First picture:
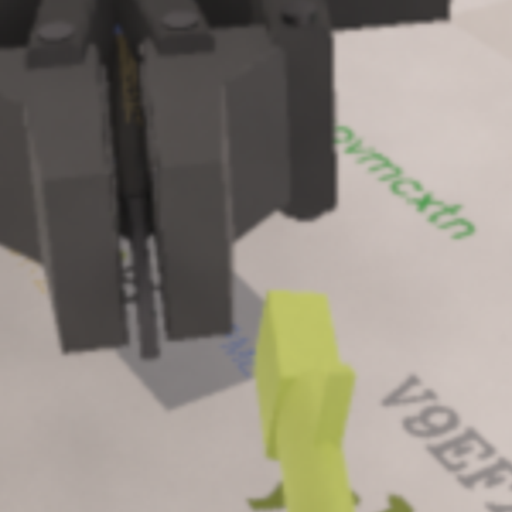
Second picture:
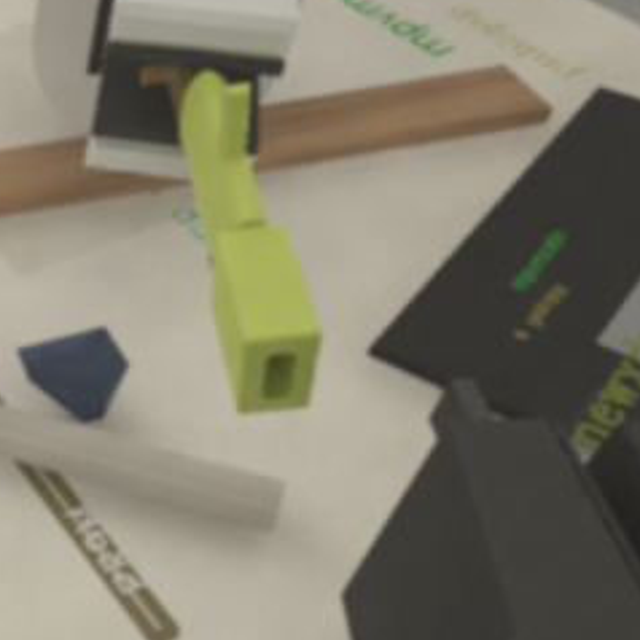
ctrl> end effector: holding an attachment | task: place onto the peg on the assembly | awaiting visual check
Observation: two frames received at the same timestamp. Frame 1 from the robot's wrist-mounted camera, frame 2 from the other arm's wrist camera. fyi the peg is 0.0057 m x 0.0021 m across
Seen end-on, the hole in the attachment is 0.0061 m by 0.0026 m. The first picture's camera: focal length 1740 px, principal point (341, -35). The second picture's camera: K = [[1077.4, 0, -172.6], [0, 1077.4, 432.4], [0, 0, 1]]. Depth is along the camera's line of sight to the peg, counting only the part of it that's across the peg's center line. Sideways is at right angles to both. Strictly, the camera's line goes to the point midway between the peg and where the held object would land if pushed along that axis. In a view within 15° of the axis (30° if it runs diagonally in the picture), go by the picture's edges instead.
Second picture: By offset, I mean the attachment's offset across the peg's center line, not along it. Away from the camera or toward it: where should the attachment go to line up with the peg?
Away from it
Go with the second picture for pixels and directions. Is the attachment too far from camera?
No
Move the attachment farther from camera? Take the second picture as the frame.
Yes
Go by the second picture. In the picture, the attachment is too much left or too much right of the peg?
Too much left
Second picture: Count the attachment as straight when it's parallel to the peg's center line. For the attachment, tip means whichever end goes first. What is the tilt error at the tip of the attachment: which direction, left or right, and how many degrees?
Left, 2°
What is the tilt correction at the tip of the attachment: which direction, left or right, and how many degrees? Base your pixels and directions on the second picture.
Right, 2°
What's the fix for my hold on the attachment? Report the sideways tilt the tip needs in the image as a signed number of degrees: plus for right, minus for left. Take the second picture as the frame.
2°
